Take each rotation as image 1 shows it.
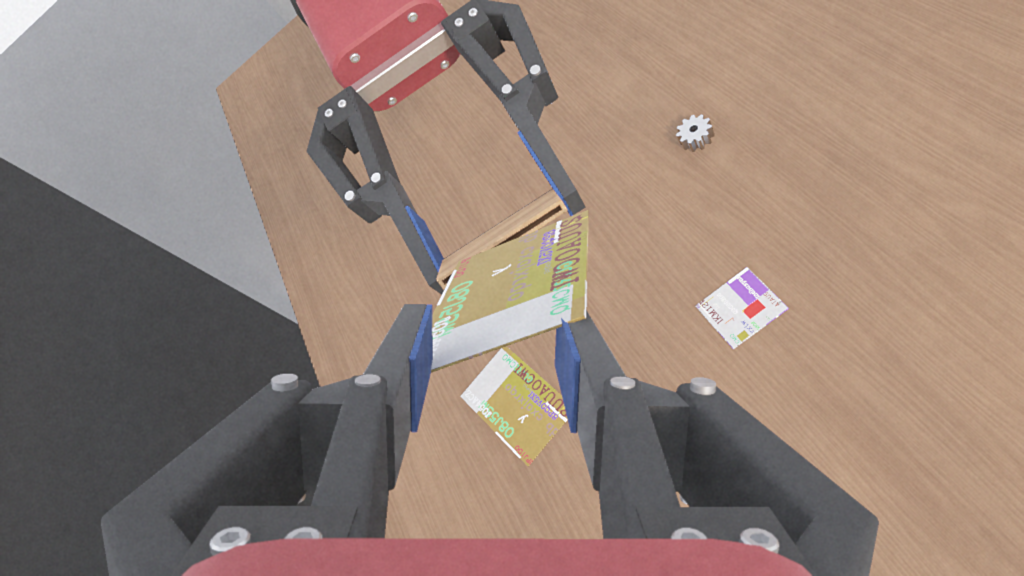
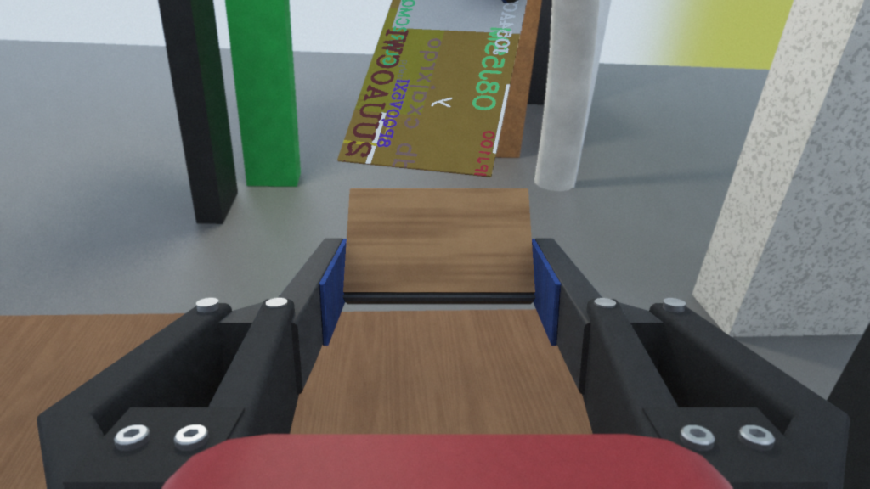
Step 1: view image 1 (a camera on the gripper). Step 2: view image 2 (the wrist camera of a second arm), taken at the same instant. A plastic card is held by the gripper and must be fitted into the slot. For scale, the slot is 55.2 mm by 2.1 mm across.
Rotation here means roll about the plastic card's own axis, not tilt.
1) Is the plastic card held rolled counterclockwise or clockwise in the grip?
counterclockwise

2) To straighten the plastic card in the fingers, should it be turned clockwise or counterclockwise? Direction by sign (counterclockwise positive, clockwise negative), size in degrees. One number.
-26
